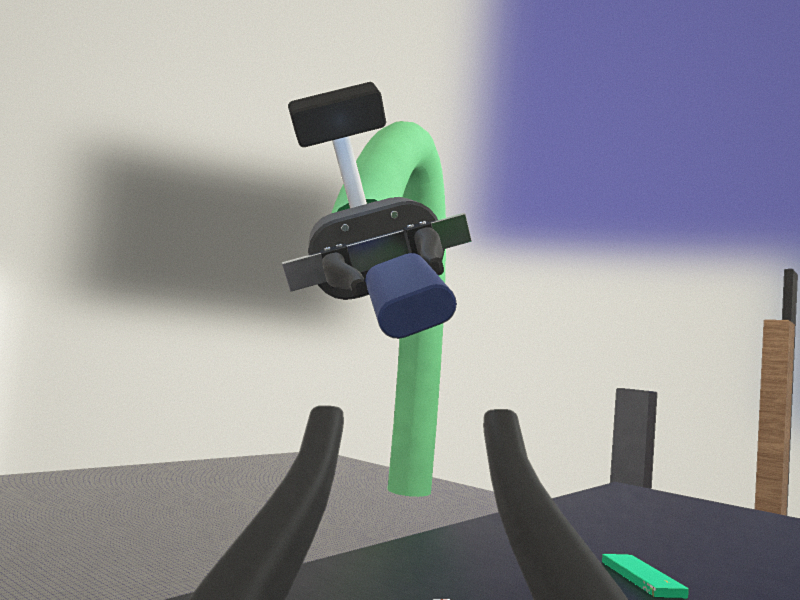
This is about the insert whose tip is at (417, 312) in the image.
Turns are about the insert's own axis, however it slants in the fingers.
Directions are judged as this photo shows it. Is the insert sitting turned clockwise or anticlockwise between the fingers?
Anticlockwise
